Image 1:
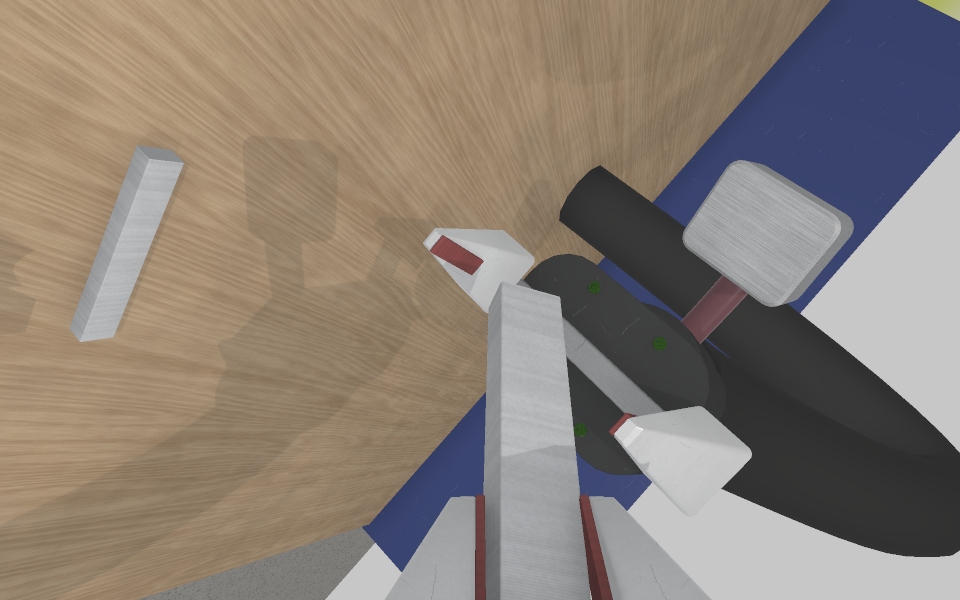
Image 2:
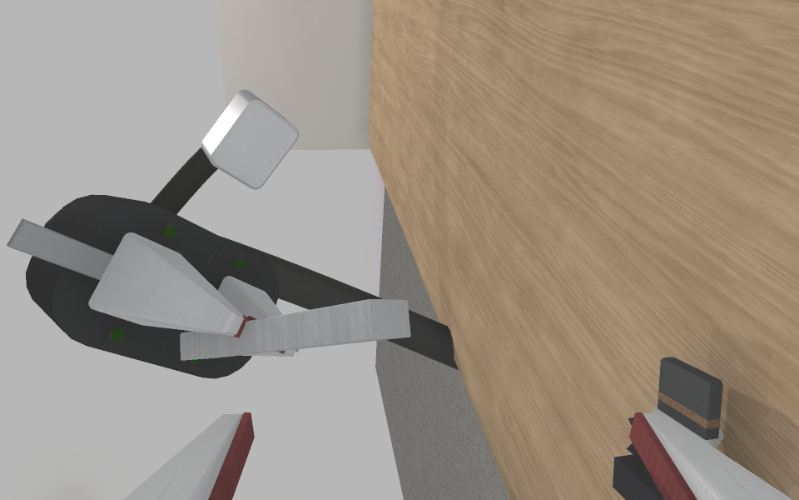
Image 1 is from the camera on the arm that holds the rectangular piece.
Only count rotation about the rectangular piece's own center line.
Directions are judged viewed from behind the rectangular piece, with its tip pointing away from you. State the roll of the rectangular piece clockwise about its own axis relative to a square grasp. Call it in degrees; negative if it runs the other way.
19
